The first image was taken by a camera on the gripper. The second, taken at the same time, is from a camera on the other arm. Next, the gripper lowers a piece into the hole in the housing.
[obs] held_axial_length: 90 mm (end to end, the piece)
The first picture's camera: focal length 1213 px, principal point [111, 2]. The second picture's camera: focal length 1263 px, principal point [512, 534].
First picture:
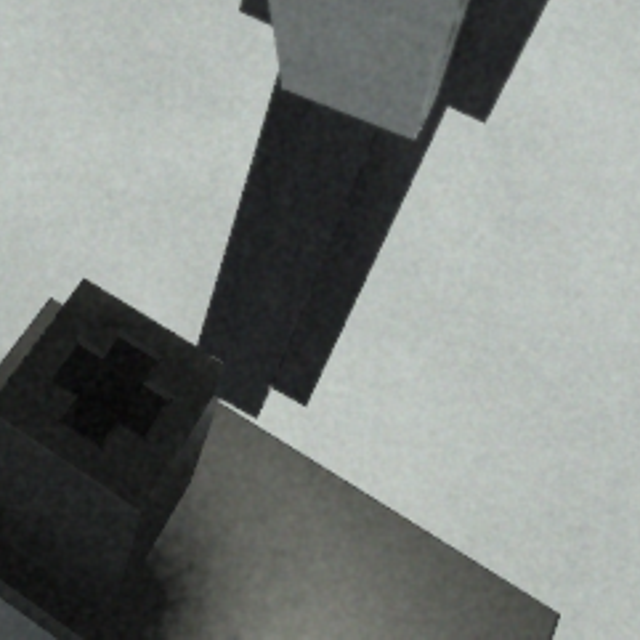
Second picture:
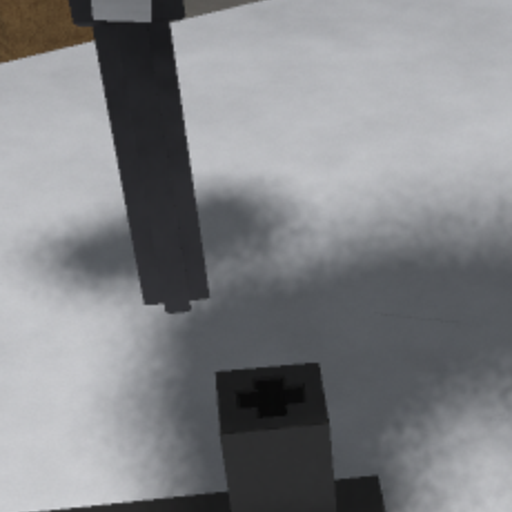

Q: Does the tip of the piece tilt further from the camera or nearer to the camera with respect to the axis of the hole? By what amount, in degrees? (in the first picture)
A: 0 degrees
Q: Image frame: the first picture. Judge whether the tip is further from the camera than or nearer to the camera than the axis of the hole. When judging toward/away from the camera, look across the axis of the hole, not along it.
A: nearer
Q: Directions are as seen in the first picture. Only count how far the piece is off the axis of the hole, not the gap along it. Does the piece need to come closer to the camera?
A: No.
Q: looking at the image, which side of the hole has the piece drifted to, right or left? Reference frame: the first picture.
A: right
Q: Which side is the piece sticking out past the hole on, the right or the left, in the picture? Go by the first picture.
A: right
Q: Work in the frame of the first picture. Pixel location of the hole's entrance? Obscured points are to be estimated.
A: [110, 387]
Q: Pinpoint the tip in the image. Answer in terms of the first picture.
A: [258, 361]
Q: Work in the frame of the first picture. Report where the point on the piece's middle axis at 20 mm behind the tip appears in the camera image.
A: [292, 272]
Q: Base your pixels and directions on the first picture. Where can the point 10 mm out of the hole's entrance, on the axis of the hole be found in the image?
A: [117, 352]
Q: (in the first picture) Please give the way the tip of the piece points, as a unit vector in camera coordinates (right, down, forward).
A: [-0.09, 0.68, 0.73]
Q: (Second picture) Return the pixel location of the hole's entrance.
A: [271, 396]
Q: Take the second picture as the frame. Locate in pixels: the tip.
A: [176, 297]
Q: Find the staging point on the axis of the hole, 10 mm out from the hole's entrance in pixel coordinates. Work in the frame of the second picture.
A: [267, 360]
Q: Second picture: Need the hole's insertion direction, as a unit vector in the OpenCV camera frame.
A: [-0.04, 0.74, 0.67]
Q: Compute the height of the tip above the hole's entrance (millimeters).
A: 28.2 mm
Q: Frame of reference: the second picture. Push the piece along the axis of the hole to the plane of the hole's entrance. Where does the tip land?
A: [194, 402]
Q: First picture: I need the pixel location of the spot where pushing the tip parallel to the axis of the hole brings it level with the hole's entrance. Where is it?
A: [220, 460]
